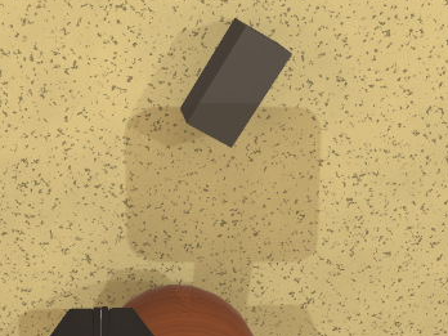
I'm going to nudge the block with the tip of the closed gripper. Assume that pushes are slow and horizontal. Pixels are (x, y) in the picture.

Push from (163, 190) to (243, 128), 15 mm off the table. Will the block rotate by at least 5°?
Yes
